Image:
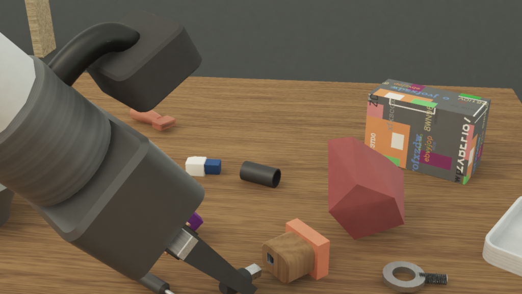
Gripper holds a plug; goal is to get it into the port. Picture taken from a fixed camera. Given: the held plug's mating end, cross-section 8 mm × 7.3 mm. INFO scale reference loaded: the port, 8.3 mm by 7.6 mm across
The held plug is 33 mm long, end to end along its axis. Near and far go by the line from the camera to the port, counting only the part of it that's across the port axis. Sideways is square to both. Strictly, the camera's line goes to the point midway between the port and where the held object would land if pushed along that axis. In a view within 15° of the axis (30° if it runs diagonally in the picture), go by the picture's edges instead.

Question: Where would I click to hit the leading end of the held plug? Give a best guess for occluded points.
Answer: x=257, y=270

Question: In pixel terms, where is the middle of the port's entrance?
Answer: x=270, y=259

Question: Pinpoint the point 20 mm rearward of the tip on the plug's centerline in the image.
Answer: x=237, y=280

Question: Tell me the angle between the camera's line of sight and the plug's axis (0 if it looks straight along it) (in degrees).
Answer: 51

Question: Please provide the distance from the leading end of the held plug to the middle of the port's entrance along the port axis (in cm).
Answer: 1.09

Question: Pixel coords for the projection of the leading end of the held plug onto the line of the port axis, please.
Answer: x=257, y=265

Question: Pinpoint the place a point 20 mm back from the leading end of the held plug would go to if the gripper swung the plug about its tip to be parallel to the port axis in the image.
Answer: x=234, y=281

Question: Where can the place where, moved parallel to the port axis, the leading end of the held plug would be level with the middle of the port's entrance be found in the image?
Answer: x=270, y=264

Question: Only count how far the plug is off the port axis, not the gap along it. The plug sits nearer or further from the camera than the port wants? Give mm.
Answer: Further, 3.1 mm.

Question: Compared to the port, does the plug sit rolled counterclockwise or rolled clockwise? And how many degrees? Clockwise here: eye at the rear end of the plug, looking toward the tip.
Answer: Unclear from this view: somewhere between 6 degrees clockwise and 34 degrees counterclockwise. I'd look again from closer, or from another side.

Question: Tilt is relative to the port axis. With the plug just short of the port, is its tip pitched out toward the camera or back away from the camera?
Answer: Back away from the camera

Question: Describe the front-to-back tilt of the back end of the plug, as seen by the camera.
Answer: Leaning toward the camera

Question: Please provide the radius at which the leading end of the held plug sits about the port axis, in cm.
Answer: 0.46
